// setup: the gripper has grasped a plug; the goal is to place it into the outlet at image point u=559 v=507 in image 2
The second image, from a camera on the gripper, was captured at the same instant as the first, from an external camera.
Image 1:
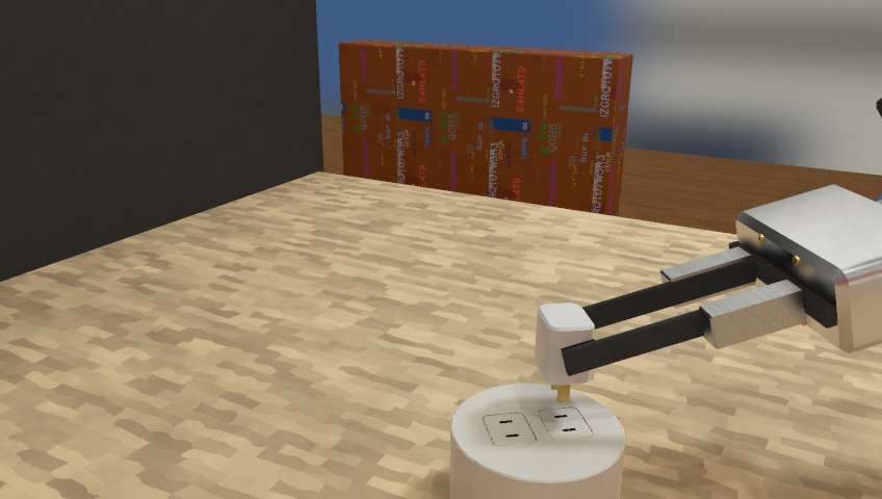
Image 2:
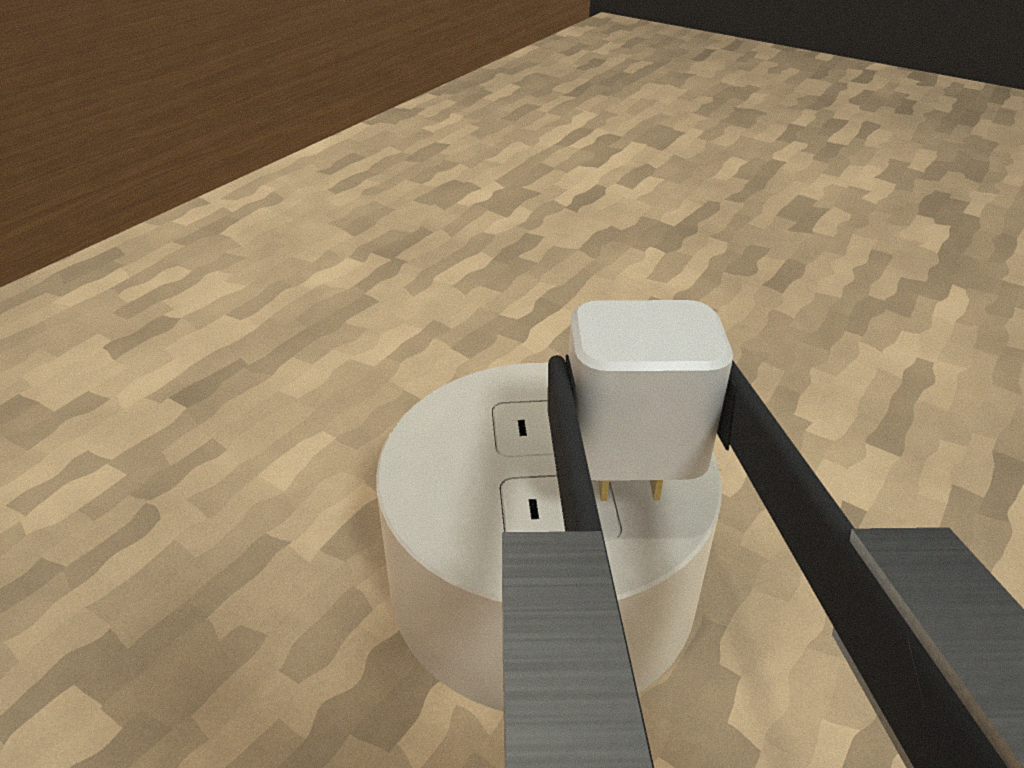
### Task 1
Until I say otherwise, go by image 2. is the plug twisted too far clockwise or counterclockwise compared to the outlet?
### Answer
clockwise
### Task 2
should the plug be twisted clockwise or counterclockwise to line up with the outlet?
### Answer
counterclockwise
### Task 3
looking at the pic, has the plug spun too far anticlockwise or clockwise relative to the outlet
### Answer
clockwise
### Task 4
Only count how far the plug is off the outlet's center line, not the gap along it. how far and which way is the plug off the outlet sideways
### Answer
16.4 mm right
